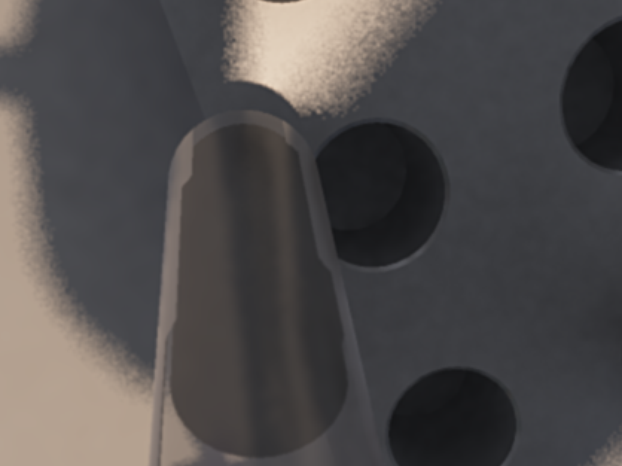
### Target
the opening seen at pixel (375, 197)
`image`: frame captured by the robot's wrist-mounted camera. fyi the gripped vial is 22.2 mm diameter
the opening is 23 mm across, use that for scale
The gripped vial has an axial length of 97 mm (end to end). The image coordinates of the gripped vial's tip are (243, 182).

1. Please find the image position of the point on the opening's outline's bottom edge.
(373, 268)

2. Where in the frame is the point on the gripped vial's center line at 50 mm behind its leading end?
(257, 366)

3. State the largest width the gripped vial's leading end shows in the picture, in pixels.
134 px

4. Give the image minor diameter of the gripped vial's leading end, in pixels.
128 px

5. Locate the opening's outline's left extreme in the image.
(305, 197)

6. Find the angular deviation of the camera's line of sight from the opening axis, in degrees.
9°

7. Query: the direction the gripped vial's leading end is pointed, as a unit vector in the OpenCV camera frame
[-0.06, -0.63, 0.78]

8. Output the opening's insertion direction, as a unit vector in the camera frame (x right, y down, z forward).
[-0.03, -0.37, 0.93]

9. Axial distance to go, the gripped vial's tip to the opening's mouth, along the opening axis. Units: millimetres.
Hard to tell when looking along the axis: roughly 0 to 16 mm. A look from the side would help.

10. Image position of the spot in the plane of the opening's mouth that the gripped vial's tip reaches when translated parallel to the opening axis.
(244, 174)

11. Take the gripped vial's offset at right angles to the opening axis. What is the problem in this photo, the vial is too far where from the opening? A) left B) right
A

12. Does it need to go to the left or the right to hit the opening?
right

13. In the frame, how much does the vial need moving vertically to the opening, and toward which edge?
3.6 mm, toward the bottom edge

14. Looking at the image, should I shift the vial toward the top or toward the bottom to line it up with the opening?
Shift it toward the bottom of the image.

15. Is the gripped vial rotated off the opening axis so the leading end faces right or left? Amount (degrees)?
left, 2°

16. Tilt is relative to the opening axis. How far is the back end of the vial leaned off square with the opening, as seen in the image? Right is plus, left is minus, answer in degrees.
2°

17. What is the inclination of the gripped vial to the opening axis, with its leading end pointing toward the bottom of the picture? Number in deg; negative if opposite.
-17
